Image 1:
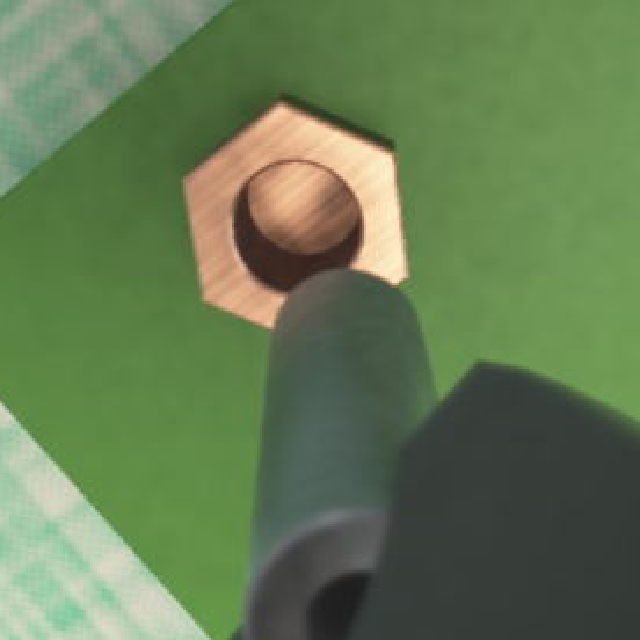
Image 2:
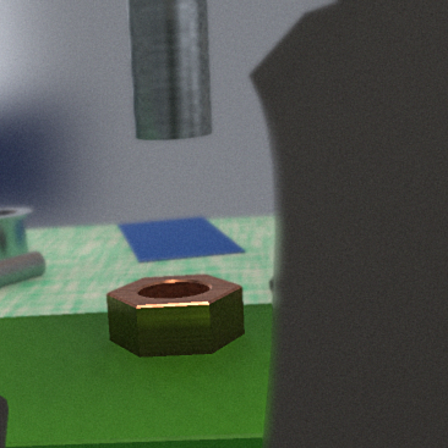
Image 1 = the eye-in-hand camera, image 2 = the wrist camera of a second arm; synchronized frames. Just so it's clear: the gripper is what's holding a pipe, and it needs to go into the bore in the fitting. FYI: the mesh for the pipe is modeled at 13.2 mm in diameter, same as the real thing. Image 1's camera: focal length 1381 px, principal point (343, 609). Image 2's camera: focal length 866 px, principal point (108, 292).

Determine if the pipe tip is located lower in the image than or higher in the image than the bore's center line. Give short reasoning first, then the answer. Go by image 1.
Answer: Tip at (346, 344), bore at (296, 230)
Gap along the axis ≈ 28.7 mm
Pushed straight in, it lands at (351, 272)
Its miss has a component of 42.0 px toward the bottom of the picture
Scale that way ≈ 9.7 px/mm
Offset = 42.0 / 9.7 = 4.3 mm
Answer: lower
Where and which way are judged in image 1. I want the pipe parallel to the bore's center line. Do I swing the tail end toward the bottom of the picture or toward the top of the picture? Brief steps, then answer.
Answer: Tip at (346, 344)
30 mm back along its center line: (355, 473)
If it were straight, that would be at (339, 462)
The difference has a component of 11.8 px toward the bottom of the picture
At about 14.09 px/mm, that's 11.8 / 14.09 = 0.8 mm
Its tail end leans asin(0.8 / 30) = 2° that way, so its tip points toward the top of the picture
Answer: up
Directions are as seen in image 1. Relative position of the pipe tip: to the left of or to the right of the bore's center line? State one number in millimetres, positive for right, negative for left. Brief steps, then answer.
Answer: Tip at (346, 344), bore at (296, 230)
Gap along the axis ≈ 28.7 mm
Pushed straight in, it lands at (351, 272)
Its miss has a component of 54.3 px right
Scale that way ≈ 9.57 px/mm
Offset = 54.3 / 9.57 = 5.7 mm
Answer: 5.7
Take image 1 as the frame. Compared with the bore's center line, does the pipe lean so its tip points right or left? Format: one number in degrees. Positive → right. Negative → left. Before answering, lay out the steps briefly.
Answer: Tip at (346, 344)
30 mm back along its center line: (355, 473)
If it were straight, that would be at (339, 462)
The difference has a component of 15.7 px right
At about 14.91 px/mm, that's 15.7 / 14.91 = 1.1 mm
Its tail end leans asin(1.1 / 30) = 2° that way, so its tip points left
Answer: -2
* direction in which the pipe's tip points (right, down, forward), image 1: [-0.02, -0.46, 0.89]
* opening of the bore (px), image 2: (173, 288)
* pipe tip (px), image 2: (173, 135)
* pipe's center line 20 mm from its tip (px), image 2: (167, 12)
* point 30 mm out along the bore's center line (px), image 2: (163, 125)
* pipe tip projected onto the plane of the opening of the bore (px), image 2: (183, 297)
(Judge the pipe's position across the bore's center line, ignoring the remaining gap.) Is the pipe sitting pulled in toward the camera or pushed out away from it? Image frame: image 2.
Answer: Pulled in toward the camera, 6.9 mm.
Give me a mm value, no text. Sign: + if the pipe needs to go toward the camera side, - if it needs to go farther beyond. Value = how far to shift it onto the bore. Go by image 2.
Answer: -6.9
